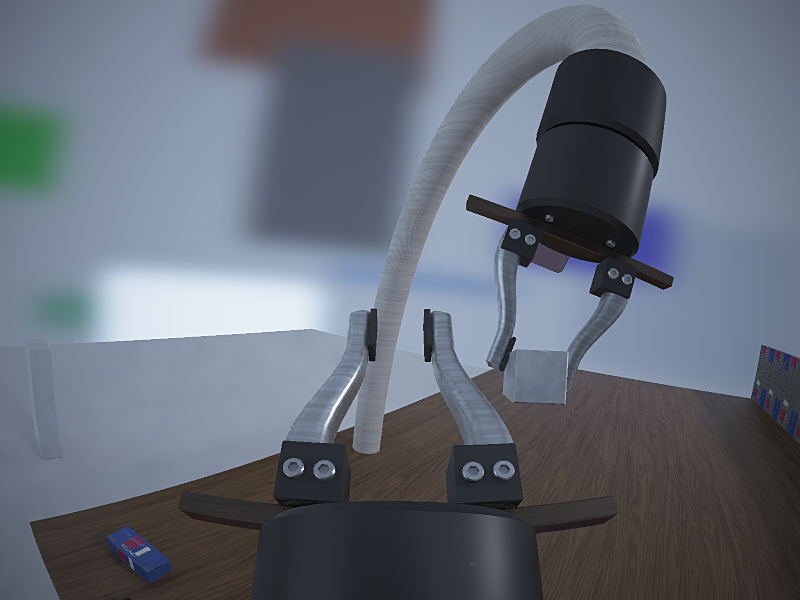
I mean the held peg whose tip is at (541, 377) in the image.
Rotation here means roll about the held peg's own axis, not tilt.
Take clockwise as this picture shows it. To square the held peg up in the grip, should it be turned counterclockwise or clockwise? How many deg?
clockwise, 18°

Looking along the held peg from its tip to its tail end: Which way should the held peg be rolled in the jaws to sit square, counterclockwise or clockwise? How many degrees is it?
clockwise, 18°

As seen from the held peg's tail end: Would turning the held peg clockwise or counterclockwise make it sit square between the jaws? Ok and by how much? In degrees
counterclockwise, 18°
